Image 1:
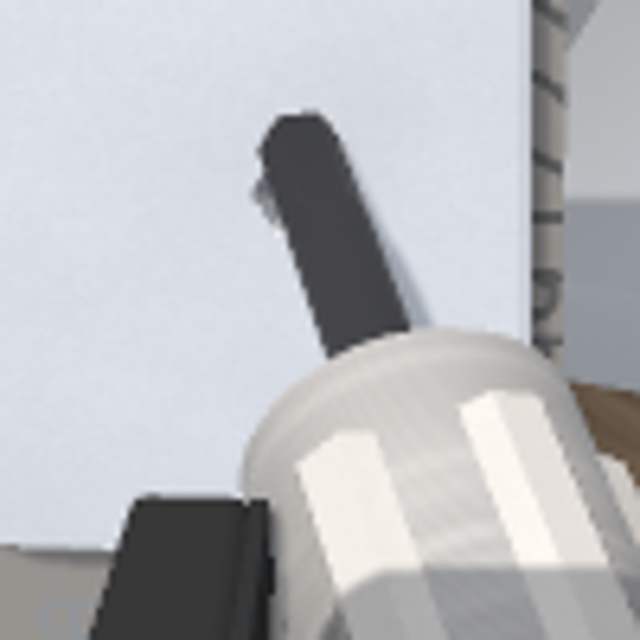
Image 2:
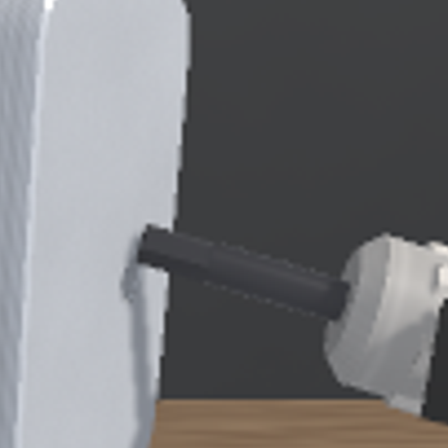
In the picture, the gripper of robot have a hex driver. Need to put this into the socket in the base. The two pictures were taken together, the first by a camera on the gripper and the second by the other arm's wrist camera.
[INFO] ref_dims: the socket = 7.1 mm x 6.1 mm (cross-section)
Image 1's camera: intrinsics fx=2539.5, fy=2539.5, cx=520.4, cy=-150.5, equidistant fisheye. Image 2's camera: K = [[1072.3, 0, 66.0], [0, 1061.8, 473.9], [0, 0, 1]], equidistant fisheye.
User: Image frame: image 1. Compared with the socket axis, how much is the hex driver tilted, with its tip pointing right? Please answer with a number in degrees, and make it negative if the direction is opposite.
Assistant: -18
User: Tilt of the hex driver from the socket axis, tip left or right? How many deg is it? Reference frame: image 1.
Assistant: left, 18 degrees
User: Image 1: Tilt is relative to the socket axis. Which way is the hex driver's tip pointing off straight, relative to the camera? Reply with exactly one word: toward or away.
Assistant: toward
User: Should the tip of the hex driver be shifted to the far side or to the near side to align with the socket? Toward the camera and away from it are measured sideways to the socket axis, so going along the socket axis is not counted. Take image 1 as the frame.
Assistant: far side
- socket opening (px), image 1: (296, 197)
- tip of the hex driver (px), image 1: (297, 138)
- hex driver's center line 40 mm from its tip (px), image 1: (438, 532)
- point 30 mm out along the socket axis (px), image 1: (262, 431)
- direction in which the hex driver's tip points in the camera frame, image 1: [-0.28, -0.53, 0.80]
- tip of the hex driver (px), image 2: (140, 243)
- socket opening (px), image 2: (130, 280)
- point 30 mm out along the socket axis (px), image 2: (336, 318)
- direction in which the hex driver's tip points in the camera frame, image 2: [-0.96, -0.28, 0.03]
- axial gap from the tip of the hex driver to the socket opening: 1 mm
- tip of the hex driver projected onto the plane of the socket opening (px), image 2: (134, 242)
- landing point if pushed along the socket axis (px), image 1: (298, 132)
